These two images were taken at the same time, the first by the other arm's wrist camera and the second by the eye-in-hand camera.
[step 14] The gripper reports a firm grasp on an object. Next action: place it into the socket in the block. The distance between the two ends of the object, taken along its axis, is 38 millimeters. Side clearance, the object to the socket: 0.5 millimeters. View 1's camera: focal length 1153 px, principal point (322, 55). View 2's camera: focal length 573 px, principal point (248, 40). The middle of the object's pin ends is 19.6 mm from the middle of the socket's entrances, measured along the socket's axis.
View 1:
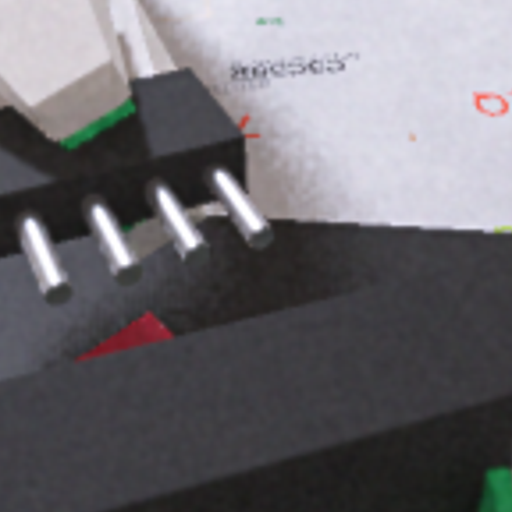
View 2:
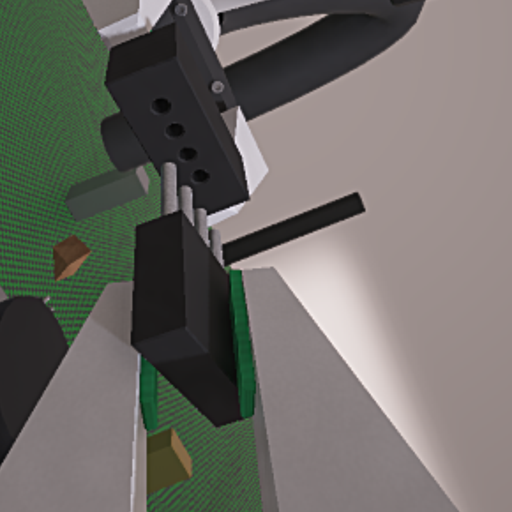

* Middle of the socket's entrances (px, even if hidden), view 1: (223, 390)
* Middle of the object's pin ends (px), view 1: (163, 265)
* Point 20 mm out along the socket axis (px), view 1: (176, 269)
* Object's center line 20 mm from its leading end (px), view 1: (114, 179)
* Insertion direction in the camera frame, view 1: [0.34, 0.46, -0.82]
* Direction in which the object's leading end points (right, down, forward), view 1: [0.43, 0.40, -0.81]
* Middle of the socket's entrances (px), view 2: (181, 143)
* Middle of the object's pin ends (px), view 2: (192, 202)
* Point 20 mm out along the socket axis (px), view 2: (183, 201)
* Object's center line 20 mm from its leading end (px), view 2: (196, 285)
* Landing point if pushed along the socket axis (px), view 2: (188, 145)
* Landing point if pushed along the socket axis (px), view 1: (207, 384)
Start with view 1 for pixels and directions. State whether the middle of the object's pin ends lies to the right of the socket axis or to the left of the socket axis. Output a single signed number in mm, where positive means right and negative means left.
-1.2
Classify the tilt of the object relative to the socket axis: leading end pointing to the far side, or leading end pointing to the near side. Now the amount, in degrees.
Near side, 1°
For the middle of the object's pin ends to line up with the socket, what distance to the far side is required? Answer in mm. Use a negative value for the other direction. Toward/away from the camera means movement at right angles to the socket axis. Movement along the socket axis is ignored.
+1.6
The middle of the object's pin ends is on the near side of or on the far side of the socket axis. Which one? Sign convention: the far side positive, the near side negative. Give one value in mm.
-1.6
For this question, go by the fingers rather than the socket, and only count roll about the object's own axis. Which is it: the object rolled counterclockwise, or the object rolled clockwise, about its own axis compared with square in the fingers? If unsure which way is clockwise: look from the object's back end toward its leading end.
Counterclockwise
